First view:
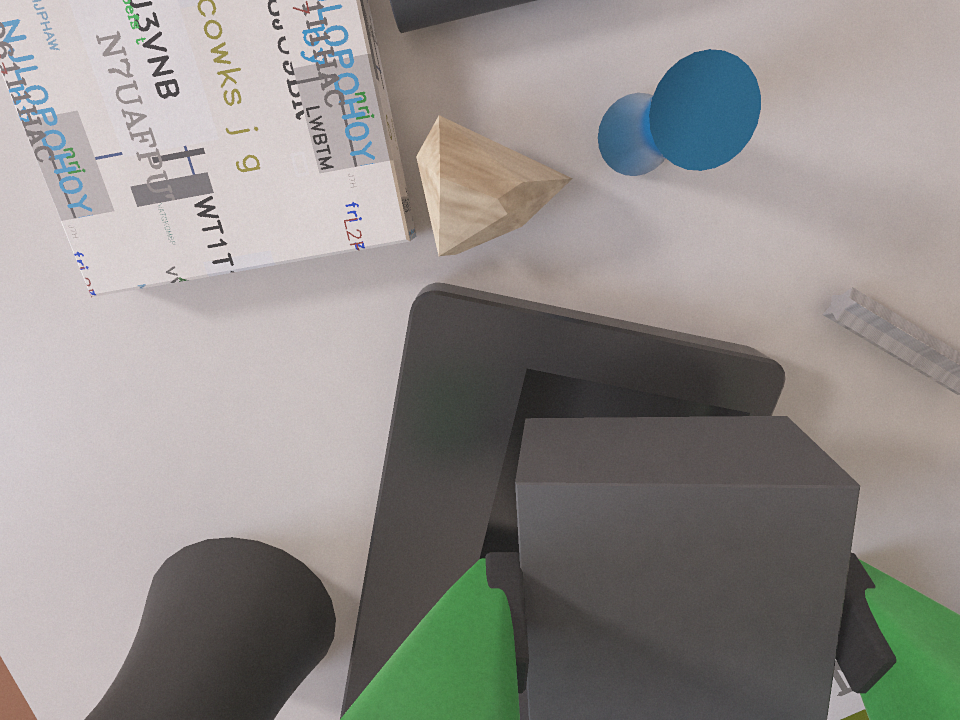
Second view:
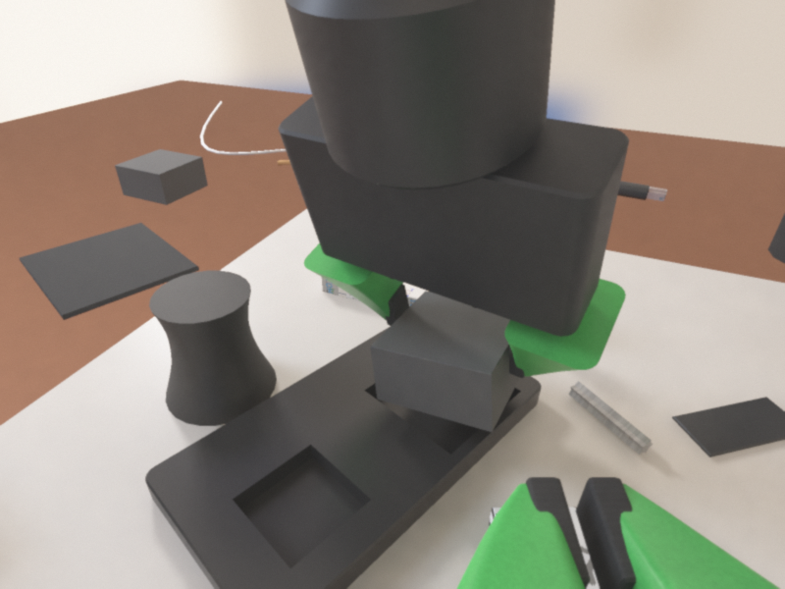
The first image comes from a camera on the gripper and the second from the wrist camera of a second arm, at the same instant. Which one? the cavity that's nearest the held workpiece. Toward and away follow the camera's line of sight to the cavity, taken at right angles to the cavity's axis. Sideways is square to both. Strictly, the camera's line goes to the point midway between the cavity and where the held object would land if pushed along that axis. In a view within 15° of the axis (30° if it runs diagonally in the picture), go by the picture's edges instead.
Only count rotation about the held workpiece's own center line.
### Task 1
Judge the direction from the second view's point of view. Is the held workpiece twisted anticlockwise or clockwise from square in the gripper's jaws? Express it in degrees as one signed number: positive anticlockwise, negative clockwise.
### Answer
4
